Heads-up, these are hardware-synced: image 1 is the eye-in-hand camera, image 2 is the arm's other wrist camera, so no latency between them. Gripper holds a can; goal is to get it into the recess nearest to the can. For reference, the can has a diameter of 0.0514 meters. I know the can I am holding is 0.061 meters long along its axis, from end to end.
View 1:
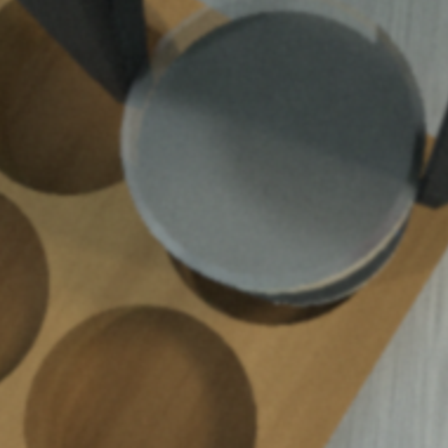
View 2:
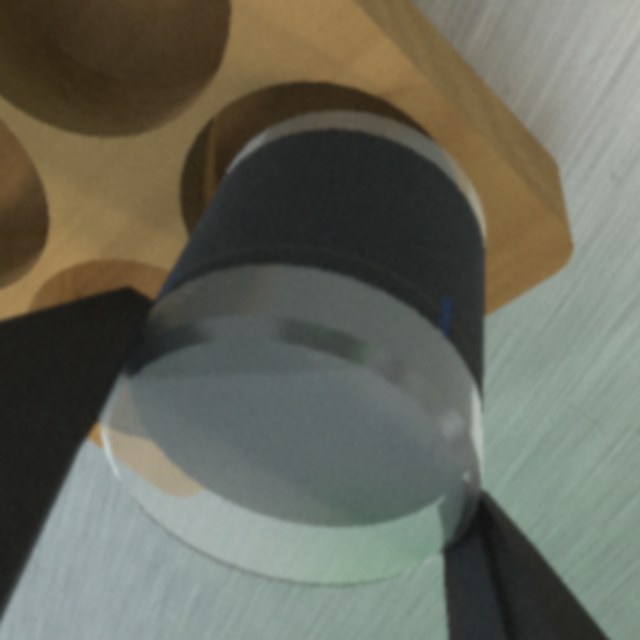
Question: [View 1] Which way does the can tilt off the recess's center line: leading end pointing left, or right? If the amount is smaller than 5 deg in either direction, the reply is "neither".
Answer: neither

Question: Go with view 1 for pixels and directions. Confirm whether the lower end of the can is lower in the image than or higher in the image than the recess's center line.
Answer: higher

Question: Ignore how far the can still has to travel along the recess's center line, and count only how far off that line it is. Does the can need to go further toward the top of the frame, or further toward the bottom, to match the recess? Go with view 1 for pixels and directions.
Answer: Further toward the bottom

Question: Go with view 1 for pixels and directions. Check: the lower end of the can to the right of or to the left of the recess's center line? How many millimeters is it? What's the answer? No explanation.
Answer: right, 6.7 mm

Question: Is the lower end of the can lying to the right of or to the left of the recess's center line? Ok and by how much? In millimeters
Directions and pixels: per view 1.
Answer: right, 6.7 mm

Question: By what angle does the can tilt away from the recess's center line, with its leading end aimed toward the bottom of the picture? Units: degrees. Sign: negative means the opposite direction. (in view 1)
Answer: -1
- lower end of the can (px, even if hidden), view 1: [301, 196]
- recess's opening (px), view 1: [274, 208]
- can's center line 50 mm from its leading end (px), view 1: [276, 147]
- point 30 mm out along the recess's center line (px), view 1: [261, 183]
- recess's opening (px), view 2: [317, 216]
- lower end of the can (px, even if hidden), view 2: [349, 230]
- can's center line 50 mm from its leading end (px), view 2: [296, 420]
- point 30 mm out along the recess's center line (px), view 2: [289, 308]
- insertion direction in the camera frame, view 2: [0.16, -0.57, 0.81]
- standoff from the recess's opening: 5.0 mm
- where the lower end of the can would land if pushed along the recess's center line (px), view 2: [352, 217]
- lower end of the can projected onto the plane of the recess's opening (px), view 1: [302, 200]

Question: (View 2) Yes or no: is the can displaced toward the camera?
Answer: Yes
